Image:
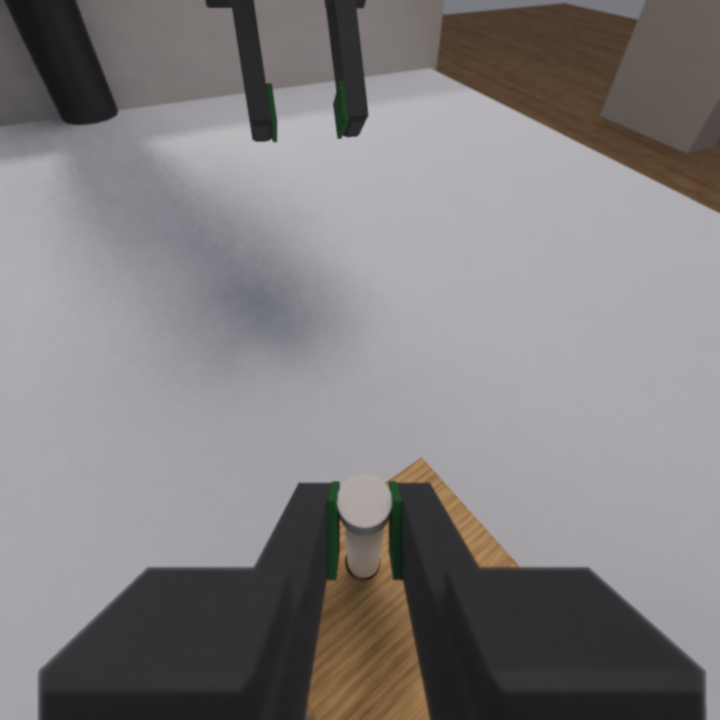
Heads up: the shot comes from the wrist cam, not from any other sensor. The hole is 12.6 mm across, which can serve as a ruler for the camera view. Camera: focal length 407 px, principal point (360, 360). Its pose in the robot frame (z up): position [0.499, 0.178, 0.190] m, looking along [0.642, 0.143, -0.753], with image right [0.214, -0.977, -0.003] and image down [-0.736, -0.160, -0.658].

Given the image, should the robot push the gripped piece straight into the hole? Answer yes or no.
Yes. It's lined up and straight, so guide it straight in.

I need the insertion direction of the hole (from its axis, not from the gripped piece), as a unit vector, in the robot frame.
[0.00, 0.00, -1.00]

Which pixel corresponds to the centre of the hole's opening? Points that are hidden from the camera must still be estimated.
(362, 561)

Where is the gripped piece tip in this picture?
(363, 560)

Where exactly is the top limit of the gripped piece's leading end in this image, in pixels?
(363, 545)

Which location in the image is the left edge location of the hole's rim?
(345, 561)

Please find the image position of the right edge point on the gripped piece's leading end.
(378, 560)

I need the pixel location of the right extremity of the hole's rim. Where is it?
(379, 561)

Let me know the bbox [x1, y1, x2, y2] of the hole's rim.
[345, 543, 379, 580]

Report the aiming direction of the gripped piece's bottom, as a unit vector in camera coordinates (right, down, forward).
[0.00, 0.65, 0.76]

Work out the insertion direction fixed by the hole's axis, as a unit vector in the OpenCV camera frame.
[0.00, 0.66, 0.75]

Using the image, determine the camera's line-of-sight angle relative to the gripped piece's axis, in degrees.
14°

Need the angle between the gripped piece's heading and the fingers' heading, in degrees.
40°

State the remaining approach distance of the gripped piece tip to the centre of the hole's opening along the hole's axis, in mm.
Can't tell exactly when looking along the axis: about 0 to 16 mm. A side view would settle it.

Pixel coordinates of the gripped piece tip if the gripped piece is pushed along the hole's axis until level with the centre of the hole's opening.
(363, 562)
